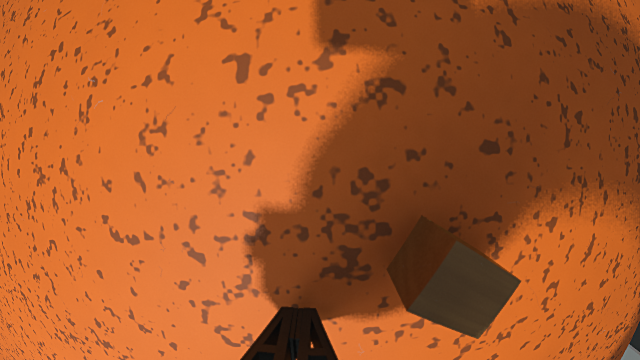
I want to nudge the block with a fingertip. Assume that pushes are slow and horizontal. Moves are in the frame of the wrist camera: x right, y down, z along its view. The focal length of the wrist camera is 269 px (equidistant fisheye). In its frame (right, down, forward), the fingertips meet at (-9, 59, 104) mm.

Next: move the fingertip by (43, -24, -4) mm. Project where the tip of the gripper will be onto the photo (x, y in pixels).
(404, 268)

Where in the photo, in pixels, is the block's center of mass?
(451, 276)

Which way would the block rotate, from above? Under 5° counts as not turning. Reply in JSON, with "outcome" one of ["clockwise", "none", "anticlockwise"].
{"outcome": "clockwise"}
